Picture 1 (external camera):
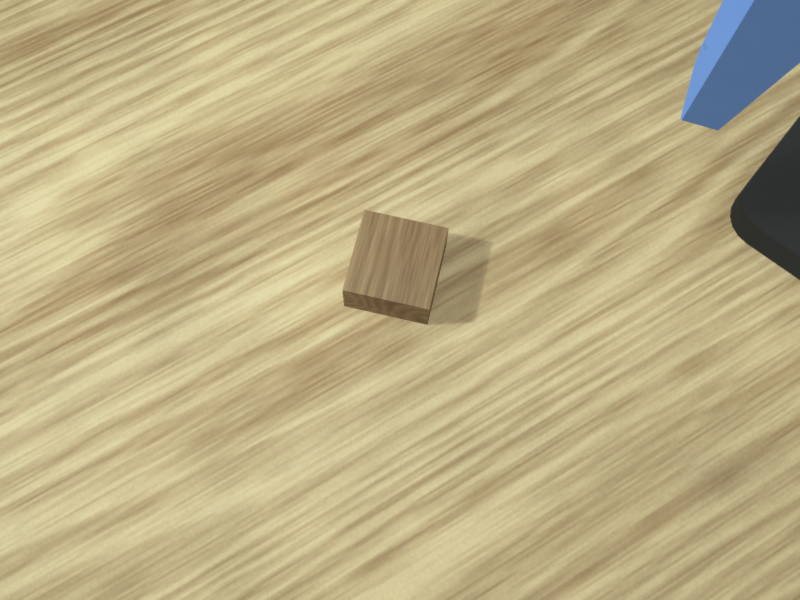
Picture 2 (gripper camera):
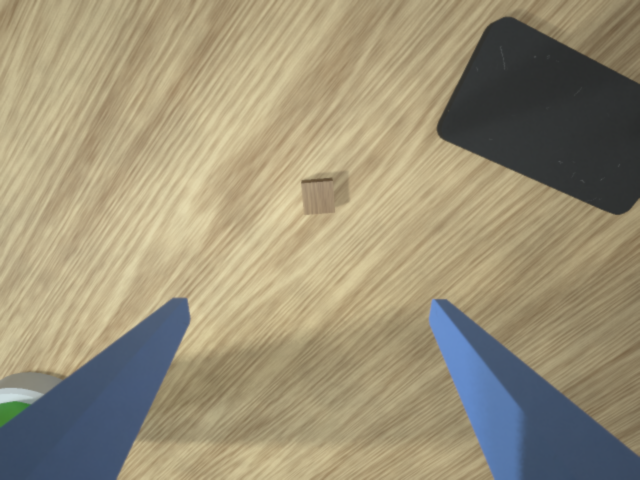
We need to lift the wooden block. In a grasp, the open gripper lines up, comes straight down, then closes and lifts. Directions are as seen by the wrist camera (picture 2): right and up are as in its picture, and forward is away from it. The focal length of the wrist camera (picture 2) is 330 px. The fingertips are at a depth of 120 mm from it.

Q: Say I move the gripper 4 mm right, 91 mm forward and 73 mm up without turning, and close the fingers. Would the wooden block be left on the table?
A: Yes.

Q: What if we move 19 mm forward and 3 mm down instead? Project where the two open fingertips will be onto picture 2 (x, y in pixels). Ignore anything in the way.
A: (207, 307) and (415, 308)

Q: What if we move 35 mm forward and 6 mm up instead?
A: (218, 279) and (405, 280)
